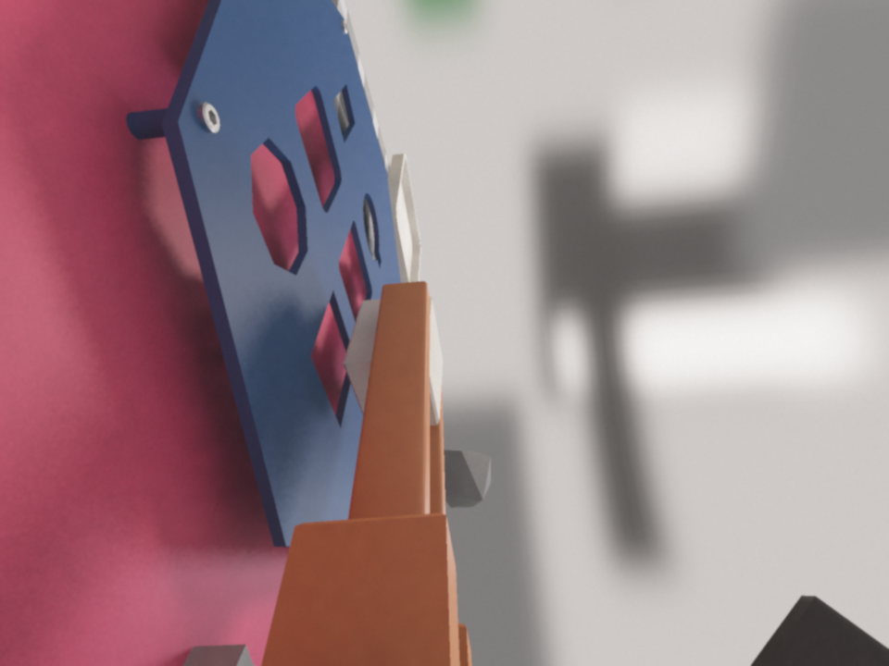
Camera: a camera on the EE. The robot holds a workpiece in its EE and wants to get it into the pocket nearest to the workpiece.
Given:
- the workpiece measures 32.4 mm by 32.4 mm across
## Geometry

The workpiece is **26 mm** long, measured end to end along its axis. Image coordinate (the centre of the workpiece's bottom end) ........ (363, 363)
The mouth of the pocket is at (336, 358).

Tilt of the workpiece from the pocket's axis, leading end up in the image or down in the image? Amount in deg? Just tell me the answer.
0.6° up
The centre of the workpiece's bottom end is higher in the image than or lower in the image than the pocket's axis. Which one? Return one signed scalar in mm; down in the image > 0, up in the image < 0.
2.8
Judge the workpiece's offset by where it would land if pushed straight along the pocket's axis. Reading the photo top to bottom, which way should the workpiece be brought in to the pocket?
Toward the top
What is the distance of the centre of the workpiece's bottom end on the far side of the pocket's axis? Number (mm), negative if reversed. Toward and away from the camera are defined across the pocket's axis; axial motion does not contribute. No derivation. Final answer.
2.9
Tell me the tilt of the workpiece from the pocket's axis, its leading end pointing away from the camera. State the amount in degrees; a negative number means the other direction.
2.4
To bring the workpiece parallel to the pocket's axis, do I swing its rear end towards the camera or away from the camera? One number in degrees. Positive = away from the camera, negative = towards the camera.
2.4
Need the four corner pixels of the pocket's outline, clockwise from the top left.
(333, 289), (355, 359), (340, 428), (310, 356)
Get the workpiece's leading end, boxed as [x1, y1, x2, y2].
[343, 304, 379, 425]
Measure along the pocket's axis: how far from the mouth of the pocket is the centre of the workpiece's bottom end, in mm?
8.7 mm
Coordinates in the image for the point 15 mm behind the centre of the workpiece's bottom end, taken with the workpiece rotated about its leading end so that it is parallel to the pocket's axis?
(405, 360)
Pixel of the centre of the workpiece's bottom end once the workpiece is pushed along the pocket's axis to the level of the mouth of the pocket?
(339, 365)
